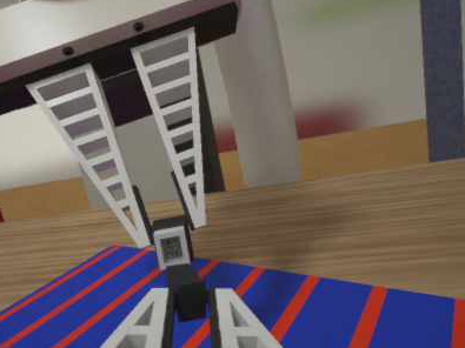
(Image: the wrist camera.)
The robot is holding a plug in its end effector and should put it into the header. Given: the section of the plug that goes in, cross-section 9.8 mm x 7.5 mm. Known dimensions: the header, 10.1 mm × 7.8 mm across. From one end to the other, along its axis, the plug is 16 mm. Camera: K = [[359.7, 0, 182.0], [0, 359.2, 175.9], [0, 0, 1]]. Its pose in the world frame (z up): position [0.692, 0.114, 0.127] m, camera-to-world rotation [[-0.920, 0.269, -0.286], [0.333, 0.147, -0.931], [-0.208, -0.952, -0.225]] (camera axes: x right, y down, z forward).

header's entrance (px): [171, 250]
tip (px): [177, 278]
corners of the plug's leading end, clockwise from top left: [165, 265], [188, 262], [188, 290], [166, 294]
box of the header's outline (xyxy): [159, 235, 184, 264]
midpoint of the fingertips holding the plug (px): [191, 297]
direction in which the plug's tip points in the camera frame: [-0.29, -0.15, 0.95]
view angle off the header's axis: 16°
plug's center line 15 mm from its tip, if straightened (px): [176, 297]
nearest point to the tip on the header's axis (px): [169, 270]
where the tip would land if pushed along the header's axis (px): [178, 256]
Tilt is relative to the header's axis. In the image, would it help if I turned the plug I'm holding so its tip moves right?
Yes
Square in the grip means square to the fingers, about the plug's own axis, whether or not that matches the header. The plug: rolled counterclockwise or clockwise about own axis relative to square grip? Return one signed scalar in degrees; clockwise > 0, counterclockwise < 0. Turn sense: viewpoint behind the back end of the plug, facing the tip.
-1
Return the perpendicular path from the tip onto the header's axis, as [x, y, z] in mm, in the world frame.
[1.8, -1.1, 3.0]
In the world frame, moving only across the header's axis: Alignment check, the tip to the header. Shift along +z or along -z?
+z
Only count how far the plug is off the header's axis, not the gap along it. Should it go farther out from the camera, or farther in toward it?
Farther in toward the camera, 2 mm.
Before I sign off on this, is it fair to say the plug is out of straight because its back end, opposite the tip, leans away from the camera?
Yes
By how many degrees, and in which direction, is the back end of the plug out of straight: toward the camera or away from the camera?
3°, away from the camera
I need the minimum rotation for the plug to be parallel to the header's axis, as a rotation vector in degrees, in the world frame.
[9, 0, -15]
